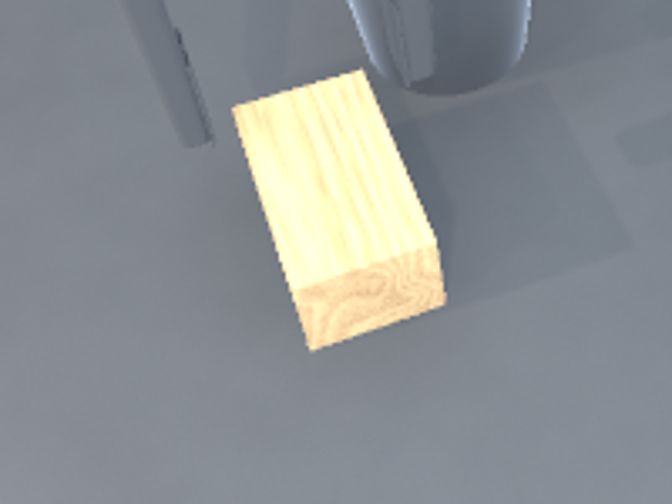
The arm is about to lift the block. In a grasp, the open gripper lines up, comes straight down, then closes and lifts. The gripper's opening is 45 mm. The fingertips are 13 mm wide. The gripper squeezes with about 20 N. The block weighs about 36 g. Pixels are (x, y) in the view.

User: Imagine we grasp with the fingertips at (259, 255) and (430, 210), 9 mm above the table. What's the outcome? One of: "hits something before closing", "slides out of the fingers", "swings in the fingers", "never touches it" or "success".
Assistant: success
